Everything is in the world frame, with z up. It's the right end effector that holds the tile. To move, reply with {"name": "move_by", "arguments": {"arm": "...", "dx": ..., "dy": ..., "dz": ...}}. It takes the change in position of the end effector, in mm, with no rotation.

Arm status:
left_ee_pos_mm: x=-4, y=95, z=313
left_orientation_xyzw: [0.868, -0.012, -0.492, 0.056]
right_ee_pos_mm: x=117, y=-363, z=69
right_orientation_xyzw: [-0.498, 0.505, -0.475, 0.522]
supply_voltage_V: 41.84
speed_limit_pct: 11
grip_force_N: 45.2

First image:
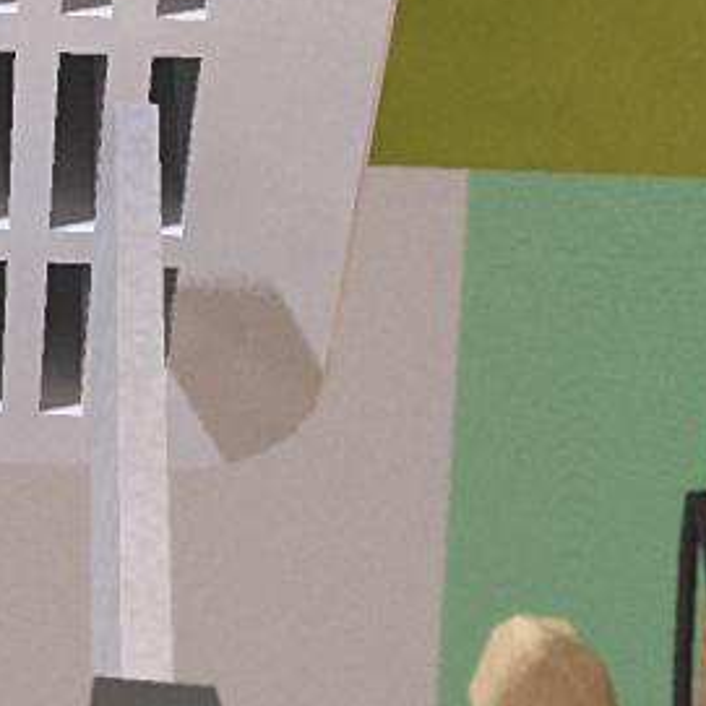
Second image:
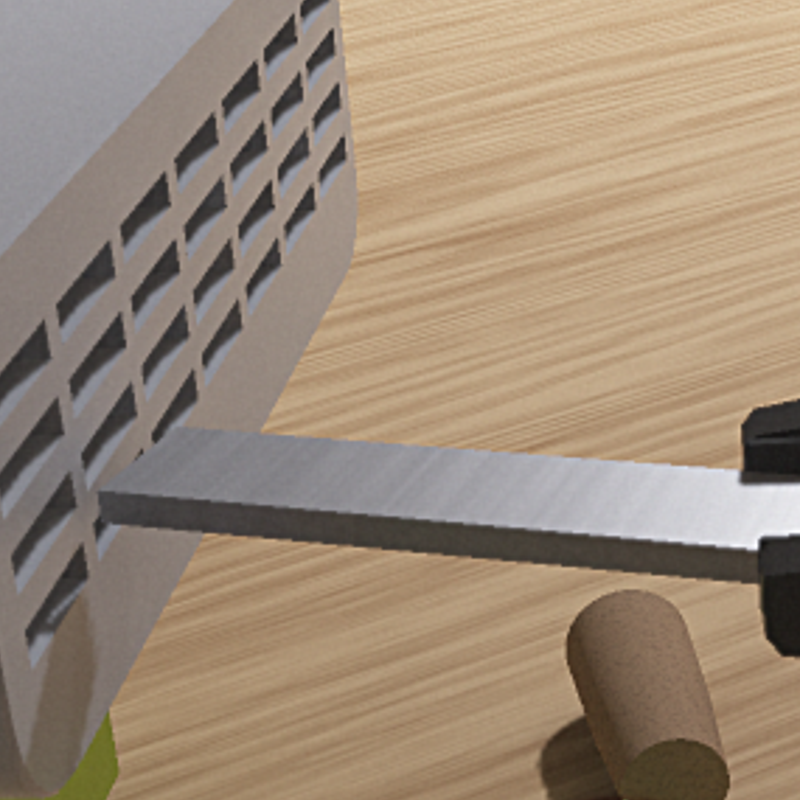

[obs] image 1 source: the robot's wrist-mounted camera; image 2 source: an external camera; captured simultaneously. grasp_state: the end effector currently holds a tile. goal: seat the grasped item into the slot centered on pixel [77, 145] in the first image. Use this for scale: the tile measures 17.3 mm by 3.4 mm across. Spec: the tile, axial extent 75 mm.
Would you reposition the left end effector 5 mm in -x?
{"name": "move_by", "arguments": {"arm": "left", "dx": -5, "dy": 0, "dz": 0}}

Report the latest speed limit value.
11%
